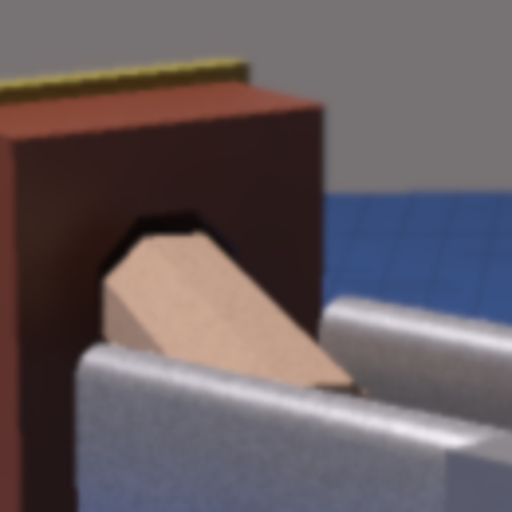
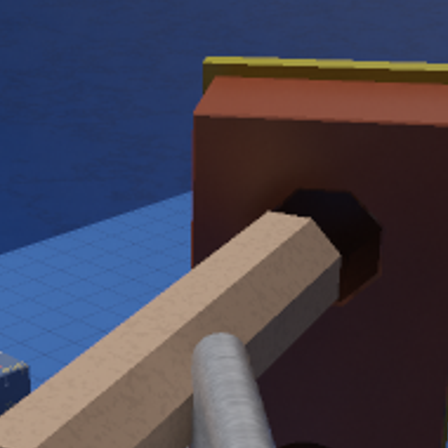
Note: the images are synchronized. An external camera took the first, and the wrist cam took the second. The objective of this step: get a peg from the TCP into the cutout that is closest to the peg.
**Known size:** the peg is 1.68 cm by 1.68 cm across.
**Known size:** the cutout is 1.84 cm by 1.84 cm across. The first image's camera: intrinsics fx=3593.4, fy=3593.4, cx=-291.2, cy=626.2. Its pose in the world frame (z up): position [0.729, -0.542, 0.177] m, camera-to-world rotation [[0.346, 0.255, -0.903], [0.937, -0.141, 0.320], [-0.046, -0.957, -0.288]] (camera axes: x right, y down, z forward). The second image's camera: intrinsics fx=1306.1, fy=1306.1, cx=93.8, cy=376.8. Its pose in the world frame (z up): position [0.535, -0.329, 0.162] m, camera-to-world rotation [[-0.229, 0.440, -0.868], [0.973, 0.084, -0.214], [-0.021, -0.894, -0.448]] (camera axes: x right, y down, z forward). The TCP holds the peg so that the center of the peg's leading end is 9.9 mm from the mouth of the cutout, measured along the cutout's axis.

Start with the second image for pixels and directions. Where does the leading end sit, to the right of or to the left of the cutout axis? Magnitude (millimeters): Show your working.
Leading end at (287, 267), cutout at (320, 248)
Gap along the axis ≈ 9.9 mm
Pushed straight in, it lands at (293, 244)
Its miss has a component of 27.5 px to the left
Scale that way ≈ 6.33 px/mm
Offset = 27.5 / 6.33 = 4.3 mm
So: 4.3 mm left
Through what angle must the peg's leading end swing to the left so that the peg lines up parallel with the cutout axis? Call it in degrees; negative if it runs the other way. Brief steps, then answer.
Leading end at (287, 267)
50 mm back along its center line: (130, 403)
If it were straight, that would be at (244, 420)
The difference has a component of 116.8 px to the left
At about 8.22 px/mm, that's 116.8 / 8.22 = 14.2 mm
Its back end leans asin(14.2 / 50) = 16° that way, so its leading end points to the right
So: 16
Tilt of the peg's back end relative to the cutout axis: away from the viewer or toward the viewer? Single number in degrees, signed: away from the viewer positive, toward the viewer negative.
3
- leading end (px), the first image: (174, 305)
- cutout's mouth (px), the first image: (169, 289)
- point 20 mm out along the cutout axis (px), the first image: (246, 318)
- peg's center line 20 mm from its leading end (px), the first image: (206, 340)
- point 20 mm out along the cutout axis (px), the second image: (309, 296)
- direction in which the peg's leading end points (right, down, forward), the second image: [0.50, -0.40, 0.77]
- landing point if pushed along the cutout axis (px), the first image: (137, 291)
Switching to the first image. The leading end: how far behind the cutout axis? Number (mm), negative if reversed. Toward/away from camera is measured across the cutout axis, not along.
-4.1
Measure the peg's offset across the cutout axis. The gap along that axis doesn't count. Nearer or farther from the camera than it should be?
nearer
